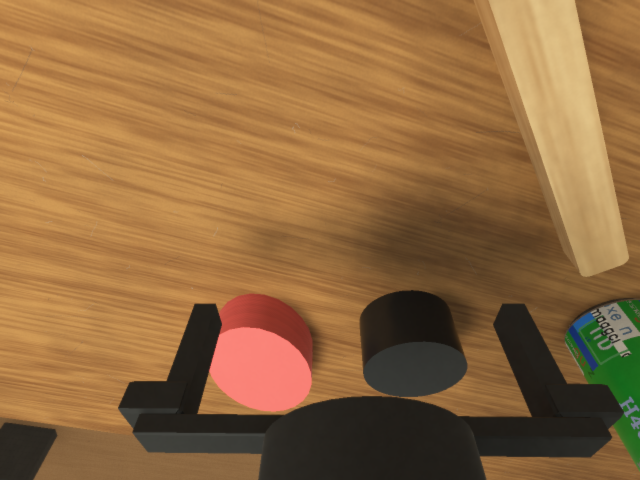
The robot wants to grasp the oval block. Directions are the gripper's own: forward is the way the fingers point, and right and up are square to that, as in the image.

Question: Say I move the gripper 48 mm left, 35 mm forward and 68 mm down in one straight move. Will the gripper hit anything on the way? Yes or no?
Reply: Yes

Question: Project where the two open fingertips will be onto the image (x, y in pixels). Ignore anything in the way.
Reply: [174, 339] and [357, 340]
